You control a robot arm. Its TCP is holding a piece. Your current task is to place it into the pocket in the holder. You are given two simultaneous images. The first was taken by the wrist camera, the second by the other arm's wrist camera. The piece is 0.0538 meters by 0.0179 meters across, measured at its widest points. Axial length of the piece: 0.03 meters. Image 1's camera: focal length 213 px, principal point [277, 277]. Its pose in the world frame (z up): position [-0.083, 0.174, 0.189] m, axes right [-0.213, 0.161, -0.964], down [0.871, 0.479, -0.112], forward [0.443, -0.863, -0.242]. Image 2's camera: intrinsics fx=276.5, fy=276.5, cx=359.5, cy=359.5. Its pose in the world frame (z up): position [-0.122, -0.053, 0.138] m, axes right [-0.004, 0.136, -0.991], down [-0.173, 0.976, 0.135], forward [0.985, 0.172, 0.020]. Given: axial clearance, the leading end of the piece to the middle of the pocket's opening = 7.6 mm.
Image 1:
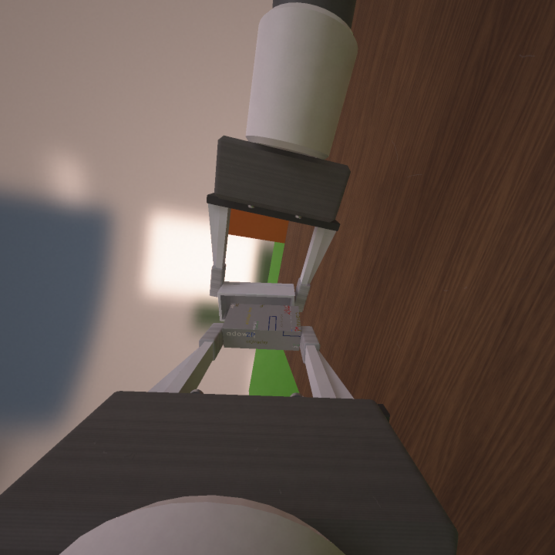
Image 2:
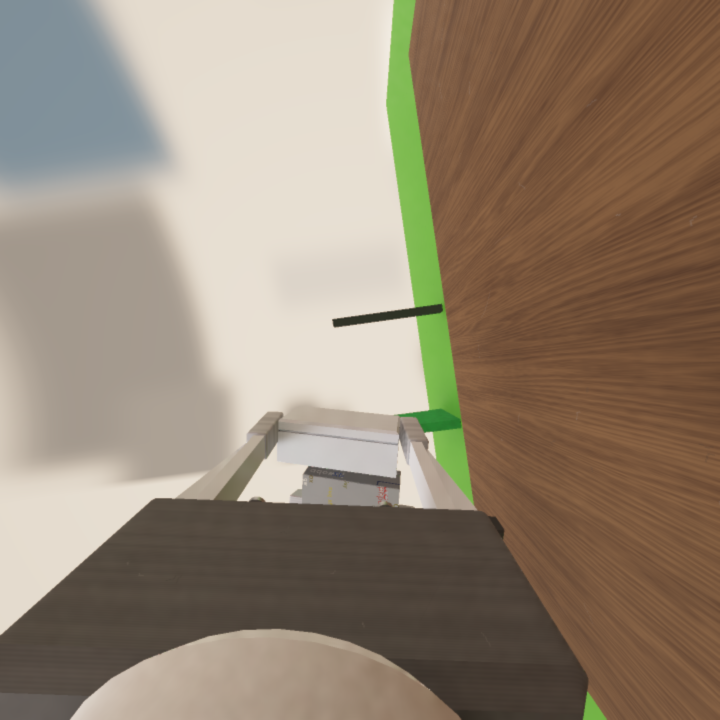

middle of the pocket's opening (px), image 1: [256, 308]
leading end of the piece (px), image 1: [264, 313]
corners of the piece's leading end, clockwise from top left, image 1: [231, 303], [298, 306], [296, 323], [232, 320]
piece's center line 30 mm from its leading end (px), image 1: [261, 339]
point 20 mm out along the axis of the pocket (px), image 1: [253, 322]
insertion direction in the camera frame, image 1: [0.01, -0.40, 0.92]
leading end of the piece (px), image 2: [353, 472]
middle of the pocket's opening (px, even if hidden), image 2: [340, 457]
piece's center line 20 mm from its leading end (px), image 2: [351, 503]
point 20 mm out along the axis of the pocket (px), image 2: [339, 490]
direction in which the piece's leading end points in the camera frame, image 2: [0.05, -0.98, -0.18]
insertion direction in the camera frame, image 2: [0.05, -0.99, -0.12]
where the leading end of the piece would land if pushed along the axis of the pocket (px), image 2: [353, 459]
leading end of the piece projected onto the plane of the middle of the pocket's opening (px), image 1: [265, 308]
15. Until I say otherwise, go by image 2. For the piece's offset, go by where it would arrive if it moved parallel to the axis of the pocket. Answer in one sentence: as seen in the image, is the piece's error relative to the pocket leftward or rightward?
Its error is rightward.
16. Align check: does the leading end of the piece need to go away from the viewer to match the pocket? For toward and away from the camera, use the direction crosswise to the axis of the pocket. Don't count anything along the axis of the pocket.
yes
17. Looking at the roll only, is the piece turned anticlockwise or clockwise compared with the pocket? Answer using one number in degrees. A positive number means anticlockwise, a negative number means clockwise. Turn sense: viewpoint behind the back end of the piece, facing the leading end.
0
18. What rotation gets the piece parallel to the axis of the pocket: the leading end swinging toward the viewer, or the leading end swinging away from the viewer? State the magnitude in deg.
away, 3 deg
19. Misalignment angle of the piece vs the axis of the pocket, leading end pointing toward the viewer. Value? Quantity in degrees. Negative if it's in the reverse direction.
3
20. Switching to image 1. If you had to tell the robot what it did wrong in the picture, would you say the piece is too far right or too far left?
I'd say it's too far right.
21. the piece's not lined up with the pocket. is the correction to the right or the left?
to the left
